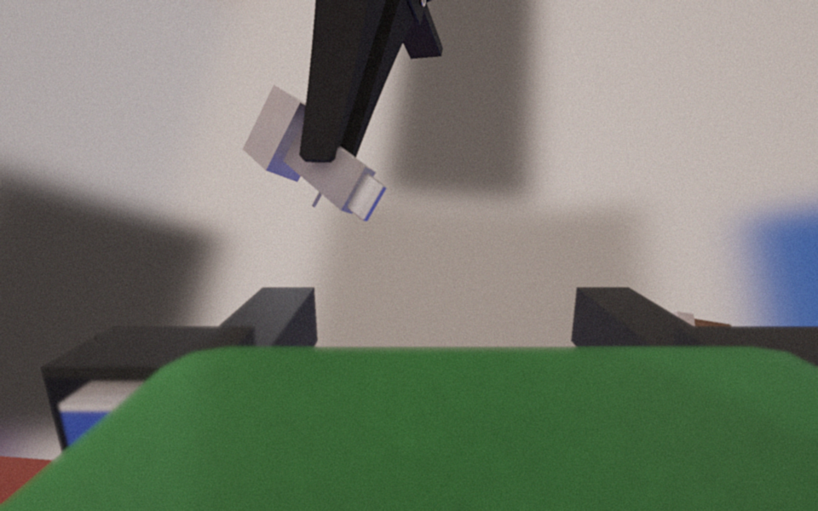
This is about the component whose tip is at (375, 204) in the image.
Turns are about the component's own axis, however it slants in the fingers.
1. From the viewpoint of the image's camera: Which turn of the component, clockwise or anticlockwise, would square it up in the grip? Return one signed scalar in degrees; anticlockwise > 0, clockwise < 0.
-13.3
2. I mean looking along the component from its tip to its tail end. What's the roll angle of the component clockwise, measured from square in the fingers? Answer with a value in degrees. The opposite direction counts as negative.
-13.3
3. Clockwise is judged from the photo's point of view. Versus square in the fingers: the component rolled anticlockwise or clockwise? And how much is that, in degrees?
anticlockwise, 13.3 degrees
